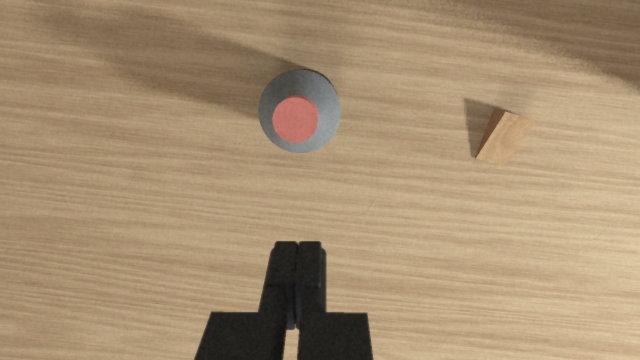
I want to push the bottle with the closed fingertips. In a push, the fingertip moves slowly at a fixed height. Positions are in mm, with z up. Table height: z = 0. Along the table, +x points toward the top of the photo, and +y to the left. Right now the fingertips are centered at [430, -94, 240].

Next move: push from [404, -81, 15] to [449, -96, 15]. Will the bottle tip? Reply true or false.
false
